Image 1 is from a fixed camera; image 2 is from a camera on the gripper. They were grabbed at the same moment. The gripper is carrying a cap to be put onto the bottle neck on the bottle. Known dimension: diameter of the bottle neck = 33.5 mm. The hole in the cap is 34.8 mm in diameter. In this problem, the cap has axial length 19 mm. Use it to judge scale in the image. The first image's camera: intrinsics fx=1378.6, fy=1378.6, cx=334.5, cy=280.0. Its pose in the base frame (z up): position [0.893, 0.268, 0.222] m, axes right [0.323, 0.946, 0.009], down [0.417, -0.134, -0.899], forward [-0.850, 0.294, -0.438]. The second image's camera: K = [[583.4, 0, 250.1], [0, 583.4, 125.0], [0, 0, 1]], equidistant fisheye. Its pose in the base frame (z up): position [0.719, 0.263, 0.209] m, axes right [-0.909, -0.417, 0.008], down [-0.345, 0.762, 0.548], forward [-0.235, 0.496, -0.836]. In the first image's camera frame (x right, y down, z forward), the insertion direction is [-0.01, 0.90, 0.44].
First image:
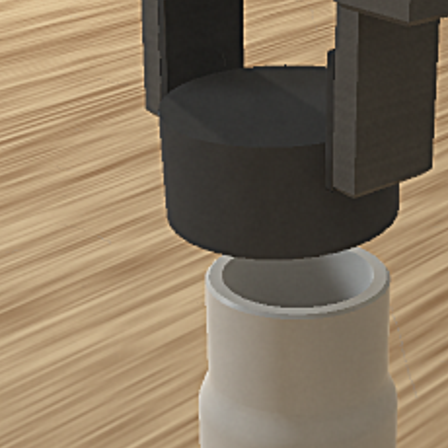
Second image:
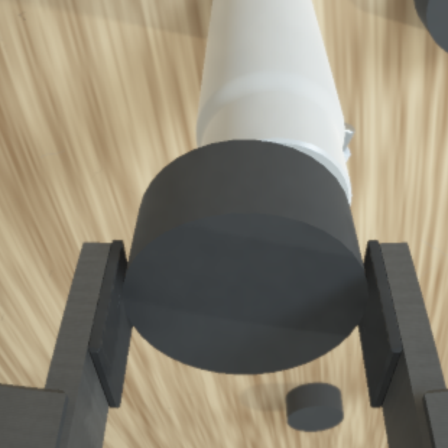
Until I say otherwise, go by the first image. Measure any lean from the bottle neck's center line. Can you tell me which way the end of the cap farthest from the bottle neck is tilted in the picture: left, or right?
Left

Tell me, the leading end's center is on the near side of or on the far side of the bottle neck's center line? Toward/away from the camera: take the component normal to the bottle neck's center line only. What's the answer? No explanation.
Near side

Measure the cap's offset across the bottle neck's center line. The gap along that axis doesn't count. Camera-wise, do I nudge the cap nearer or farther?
farther
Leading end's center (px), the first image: x=283, y=209
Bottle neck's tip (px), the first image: x=297, y=273
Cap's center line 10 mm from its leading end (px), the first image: x=281, y=154
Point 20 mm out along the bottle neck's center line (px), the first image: x=297, y=169
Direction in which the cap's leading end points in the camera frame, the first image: [0.02, 0.89, 0.46]
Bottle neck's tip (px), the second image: x=274, y=204
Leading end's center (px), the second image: x=244, y=228
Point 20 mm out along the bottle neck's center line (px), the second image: x=278, y=273
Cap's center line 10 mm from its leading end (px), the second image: x=245, y=267
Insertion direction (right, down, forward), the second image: [-0.01, -0.55, 0.84]
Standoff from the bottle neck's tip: 17.0 mm
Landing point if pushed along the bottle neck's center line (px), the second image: x=244, y=171
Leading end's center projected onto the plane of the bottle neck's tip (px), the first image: x=284, y=300

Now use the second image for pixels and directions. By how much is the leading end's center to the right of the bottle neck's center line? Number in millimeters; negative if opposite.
-6.0

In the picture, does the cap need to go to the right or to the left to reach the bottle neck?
It needs to go to the right.
